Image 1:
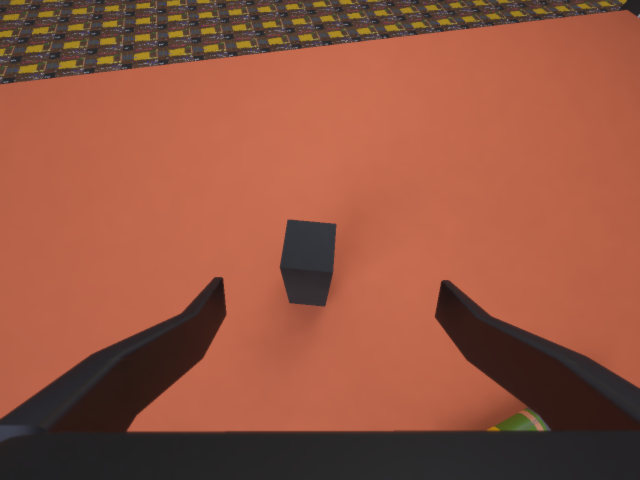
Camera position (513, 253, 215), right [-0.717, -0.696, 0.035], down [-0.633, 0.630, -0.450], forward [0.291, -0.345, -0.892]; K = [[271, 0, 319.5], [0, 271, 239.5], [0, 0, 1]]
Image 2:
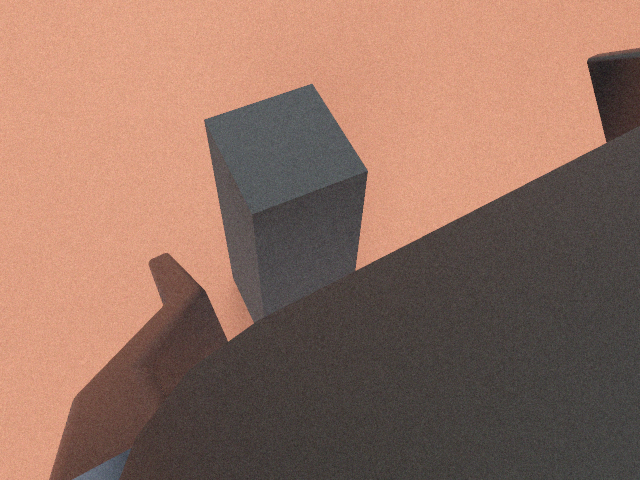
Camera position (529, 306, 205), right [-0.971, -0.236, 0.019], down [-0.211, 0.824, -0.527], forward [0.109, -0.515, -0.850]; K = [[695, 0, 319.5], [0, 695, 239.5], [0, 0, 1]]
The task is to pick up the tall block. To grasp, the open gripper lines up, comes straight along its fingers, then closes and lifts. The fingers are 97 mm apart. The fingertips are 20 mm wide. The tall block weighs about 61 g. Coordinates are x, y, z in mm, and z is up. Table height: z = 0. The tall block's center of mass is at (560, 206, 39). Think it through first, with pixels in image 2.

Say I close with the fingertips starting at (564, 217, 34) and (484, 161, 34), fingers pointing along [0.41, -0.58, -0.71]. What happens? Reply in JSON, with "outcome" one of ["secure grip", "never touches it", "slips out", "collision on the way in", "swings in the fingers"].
Open fingertips: (265, 272) and (562, 175)
Their height above the table: 34 mm
Way in: a finger hits the tall block at (260, 261).
Answer: {"outcome": "collision on the way in"}
